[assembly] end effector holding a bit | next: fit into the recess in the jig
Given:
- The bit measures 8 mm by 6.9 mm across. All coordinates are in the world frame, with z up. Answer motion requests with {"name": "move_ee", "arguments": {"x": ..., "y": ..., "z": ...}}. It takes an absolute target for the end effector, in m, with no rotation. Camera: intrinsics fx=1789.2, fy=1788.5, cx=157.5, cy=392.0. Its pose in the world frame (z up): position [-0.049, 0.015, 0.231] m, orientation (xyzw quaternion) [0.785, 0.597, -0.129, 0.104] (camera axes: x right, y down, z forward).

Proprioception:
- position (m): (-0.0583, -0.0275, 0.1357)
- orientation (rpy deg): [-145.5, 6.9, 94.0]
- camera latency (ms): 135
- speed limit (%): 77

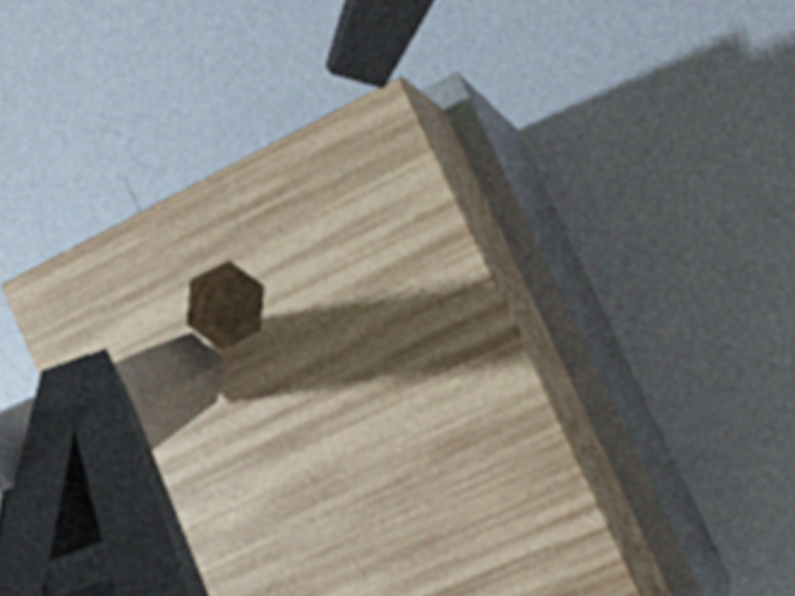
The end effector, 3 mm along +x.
{"name": "move_ee", "arguments": {"x": -0.0553, "y": -0.0275, "z": 0.1357}}
